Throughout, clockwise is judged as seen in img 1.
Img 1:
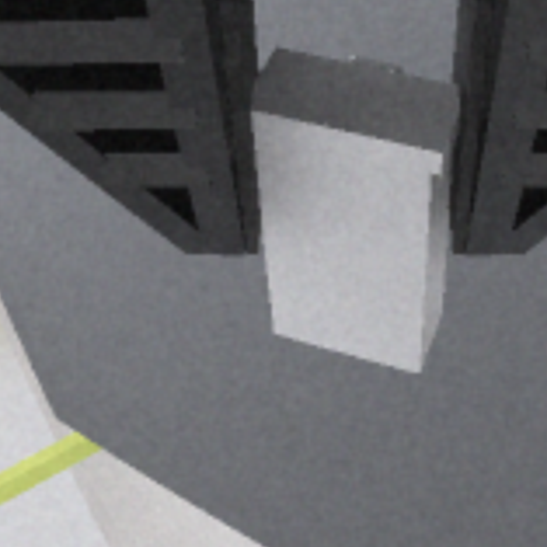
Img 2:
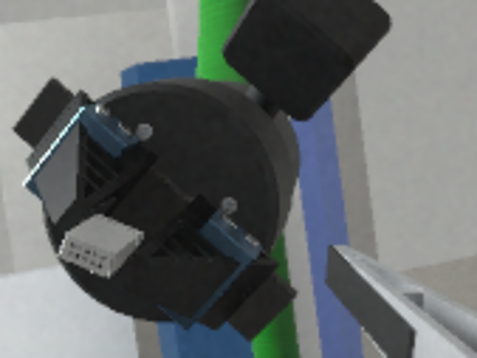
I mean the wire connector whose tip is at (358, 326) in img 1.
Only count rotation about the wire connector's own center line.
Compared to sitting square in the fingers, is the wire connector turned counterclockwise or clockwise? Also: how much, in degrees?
Clockwise, 19.3°

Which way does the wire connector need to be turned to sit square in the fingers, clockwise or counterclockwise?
Counterclockwise
